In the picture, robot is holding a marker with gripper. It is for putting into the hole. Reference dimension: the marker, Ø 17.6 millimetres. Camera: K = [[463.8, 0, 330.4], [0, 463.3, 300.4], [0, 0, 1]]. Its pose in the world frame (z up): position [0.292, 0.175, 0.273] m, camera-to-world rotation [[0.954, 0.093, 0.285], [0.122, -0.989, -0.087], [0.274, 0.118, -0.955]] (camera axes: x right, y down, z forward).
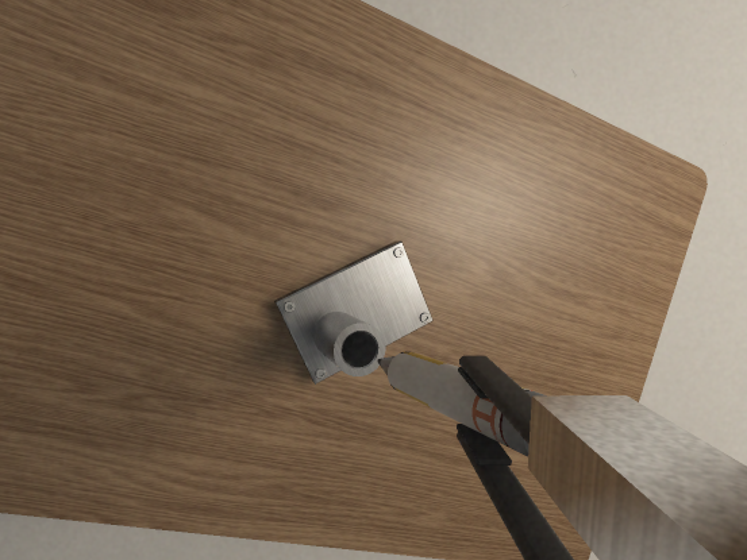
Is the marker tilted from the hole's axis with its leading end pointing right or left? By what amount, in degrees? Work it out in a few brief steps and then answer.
Leading end at (378, 360)
50 mm back along its center line: (440, 385)
If it were straight, that would be at (429, 393)
The difference has a component of 10.9 px right
At about 2.46 px/mm, that's 10.9 / 2.46 = 4.4 mm
Its tail end leans asin(4.4 / 50) = 5° that way, so its leading end points left
Answer: Left, 5°

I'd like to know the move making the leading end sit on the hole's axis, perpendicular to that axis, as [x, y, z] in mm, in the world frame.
[-1.5, 0.1, 0.0]

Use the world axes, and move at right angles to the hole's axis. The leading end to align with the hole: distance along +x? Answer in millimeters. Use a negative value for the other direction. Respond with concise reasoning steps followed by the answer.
Move right ≈ -1.5 mm, along [0.99, 0.13, 0.00]
Move down in the image ≈ -0.3 mm, along [0.13, -0.99, 0.00]
x: -1.5 × 0.99 + -0.3 × 0.13 = -1.5 mm
Answer: -1.5

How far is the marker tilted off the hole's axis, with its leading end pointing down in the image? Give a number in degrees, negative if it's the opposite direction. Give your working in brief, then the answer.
Leading end at (378, 360)
50 mm back along its center line: (440, 385)
If it were straight, that would be at (429, 393)
The difference has a component of 6.4 px up in the image
At about 2.63 px/mm, that's 6.4 / 2.63 = 2.4 mm
Its tail end leans asin(2.4 / 50) = 3° that way, so its leading end points down in the image
Answer: +3

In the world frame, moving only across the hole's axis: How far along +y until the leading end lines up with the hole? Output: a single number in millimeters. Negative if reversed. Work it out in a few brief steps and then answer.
Move right ≈ -1.5 mm, along [0.99, 0.13, 0.00]
Move down in the image ≈ -0.3 mm, along [0.13, -0.99, 0.00]
y: -1.5 × 0.13 + -0.3 × -0.99 = 0.1 mm
Answer: +0.1

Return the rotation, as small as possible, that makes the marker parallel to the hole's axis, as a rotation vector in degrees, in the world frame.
[3, -5, 0]

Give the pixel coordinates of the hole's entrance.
(360, 349)

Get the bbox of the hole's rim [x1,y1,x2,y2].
[342, 331, 377, 367]

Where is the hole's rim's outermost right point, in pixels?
(377, 348)

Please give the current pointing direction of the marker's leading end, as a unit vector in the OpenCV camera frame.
[-0.36, -0.07, 0.93]

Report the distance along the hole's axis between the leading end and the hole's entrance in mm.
22.3 mm

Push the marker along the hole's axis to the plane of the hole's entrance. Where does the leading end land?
(362, 350)

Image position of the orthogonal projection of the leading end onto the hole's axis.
(375, 360)
